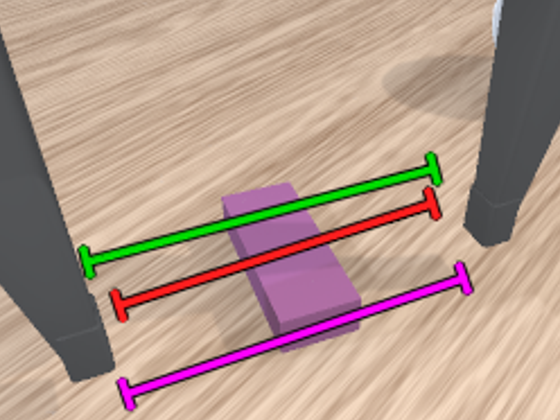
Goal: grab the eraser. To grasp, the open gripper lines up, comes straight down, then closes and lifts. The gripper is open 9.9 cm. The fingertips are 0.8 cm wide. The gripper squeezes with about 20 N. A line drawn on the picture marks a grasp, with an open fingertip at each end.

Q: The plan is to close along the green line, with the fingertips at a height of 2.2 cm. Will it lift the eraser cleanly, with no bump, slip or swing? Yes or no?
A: No
